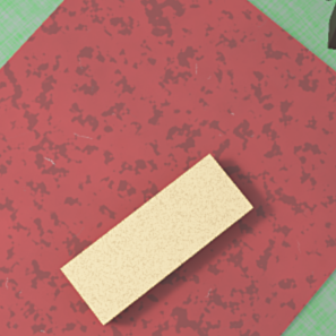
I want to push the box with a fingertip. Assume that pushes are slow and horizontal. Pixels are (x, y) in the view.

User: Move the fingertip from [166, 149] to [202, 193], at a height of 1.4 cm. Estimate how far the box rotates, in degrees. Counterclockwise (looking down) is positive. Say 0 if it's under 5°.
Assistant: -21
